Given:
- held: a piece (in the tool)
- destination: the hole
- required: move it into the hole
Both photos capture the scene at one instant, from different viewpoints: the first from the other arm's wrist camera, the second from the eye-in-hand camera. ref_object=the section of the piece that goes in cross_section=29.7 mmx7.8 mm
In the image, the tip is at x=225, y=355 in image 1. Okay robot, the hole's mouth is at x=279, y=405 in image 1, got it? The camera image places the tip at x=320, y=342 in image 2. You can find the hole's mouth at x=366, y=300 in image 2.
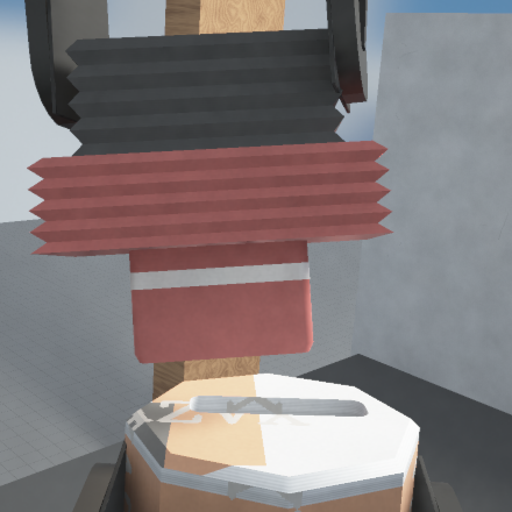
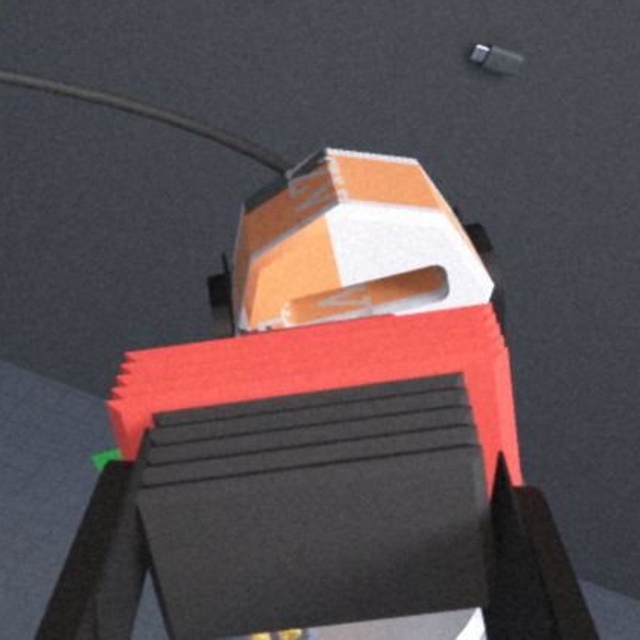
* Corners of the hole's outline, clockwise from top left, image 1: x=191, y=395, x=361, y=400, x=371, y=417, x=188, y=412
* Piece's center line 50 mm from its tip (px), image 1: x=208, y=61
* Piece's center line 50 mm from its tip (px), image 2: x=318, y=550
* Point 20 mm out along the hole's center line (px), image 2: x=388, y=372
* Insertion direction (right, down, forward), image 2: [-0.13, -0.47, 0.87]
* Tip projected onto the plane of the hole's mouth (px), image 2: x=314, y=313
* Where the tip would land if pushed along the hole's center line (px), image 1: x=222, y=403
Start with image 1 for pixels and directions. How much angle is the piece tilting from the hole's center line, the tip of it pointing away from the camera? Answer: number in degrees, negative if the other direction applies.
-9
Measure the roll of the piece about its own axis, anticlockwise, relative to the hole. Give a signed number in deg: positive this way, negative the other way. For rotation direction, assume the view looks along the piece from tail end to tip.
-3
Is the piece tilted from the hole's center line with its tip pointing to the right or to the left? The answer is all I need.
Right
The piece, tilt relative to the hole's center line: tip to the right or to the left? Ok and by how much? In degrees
Right, 7°
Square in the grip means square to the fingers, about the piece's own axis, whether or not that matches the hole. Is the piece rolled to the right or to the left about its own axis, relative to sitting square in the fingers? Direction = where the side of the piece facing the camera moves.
Right
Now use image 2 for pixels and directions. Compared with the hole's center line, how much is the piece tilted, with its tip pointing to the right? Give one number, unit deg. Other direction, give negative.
+6
